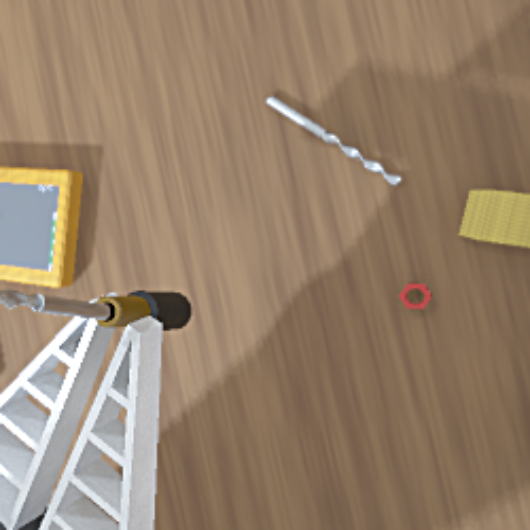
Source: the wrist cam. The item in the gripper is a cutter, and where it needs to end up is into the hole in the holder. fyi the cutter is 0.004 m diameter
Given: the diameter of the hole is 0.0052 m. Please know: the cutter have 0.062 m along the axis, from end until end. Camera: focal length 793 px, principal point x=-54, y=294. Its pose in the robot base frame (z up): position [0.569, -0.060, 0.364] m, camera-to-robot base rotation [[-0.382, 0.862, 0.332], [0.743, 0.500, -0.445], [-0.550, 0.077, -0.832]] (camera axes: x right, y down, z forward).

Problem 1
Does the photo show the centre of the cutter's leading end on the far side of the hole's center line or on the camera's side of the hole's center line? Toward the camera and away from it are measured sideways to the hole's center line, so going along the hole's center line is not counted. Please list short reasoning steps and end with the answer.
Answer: Leading end at x=103, y=312, hole at x=106, y=311
Gap along the axis ≈ 9.1 mm
Pushed straight in, it lands at x=121, y=311
Its miss has a component of 15.0 px towards the camera
Scale that way ≈ 3.58 px/mm
Offset = 15.0 / 3.58 = 4.2 mm
Answer: Camera's side
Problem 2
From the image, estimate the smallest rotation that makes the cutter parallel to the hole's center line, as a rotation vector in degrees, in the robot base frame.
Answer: [-5, 3, 0]
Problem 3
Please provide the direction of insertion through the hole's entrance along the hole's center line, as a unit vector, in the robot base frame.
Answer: [0.02, 0.14, -0.99]
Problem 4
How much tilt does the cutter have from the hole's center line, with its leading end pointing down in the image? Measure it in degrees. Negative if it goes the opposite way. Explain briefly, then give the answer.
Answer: Leading end at x=103, y=312
30 mm back along its center line: x=30, y=301
If it were straight, that would be at x=35, y=312
The difference has a component of 11.2 px up in the image
At about 4.69 px/mm, that's 11.2 / 4.69 = 2.4 mm
Its rear end leans asin(2.4 / 30) = 5° that way, so its leading end points down in the image
Answer: 5
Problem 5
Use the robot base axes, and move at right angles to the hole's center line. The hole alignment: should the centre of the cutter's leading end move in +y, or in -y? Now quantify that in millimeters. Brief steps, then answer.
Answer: Move down in the image ≈ -0.1 mm, along [0.85, 0.52, 0.09]
Move away from the camera ≈ 4.2 mm, along [0.53, -0.84, -0.11]
y: -0.1 × 0.52 + 4.2 × -0.84 = -3.6 mm
Answer: -y, 3.6 mm
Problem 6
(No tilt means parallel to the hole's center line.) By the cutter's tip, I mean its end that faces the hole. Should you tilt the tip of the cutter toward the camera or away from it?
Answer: away
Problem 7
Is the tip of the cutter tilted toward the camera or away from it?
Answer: toward
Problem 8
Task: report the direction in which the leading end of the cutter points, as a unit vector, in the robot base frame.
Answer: [0.06, 0.22, -0.97]
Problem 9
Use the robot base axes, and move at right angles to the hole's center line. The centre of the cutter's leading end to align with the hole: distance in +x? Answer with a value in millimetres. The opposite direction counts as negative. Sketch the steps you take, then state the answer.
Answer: Move down in the image ≈ -0.1 mm, along [0.85, 0.52, 0.09]
Move away from the camera ≈ 4.2 mm, along [0.53, -0.84, -0.11]
x: -0.1 × 0.85 + 4.2 × 0.53 = 2.1 mm
Answer: 2.1
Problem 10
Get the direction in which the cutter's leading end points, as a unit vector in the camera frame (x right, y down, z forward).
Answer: [0.67, 0.09, 0.73]
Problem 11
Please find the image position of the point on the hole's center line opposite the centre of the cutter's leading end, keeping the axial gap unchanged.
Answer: x=88, y=311
